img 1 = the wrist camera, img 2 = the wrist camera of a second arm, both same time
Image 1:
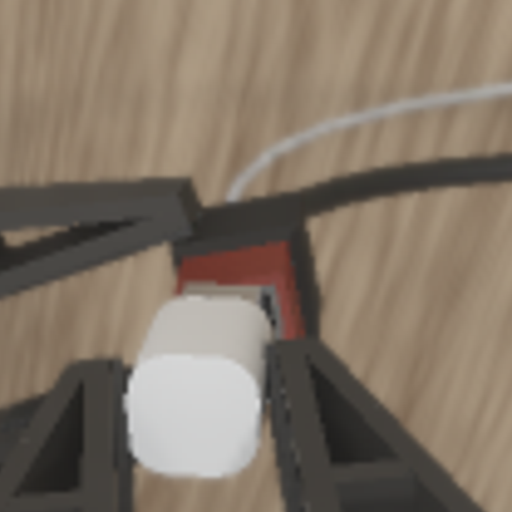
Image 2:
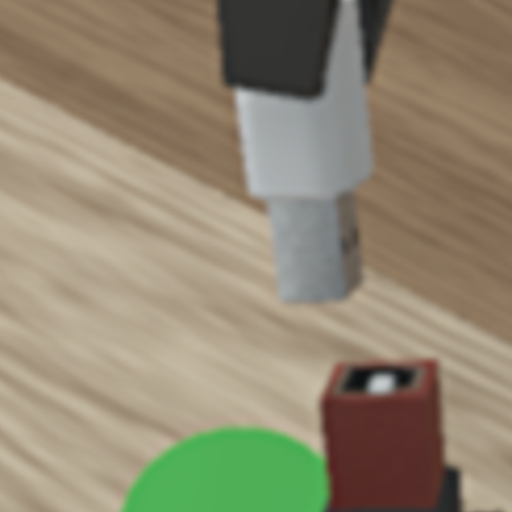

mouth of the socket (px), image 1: (238, 331)
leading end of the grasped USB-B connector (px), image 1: (222, 316)
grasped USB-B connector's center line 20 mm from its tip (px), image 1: (204, 377)
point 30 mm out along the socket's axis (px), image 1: (221, 425)
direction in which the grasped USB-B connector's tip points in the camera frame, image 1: [0.13, -0.31, 0.94]
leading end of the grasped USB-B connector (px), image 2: (324, 292)
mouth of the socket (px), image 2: (379, 379)
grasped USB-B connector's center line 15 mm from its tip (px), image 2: (308, 157)
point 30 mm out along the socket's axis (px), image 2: (355, 109)
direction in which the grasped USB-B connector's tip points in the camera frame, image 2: [0.11, 0.90, 0.42]
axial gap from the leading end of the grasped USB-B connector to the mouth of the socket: 10.4 mm
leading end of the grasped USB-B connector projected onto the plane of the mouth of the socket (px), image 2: (333, 381)
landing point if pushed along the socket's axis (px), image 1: (228, 288)
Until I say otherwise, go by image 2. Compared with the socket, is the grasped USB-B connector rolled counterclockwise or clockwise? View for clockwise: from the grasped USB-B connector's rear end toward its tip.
clockwise
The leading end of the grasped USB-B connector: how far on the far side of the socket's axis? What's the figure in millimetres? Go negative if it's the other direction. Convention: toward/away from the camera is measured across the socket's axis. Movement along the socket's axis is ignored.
0.8
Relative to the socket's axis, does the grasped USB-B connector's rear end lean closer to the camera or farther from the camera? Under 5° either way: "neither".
neither
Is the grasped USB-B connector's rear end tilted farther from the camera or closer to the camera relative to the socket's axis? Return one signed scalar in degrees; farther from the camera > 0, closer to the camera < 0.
-1
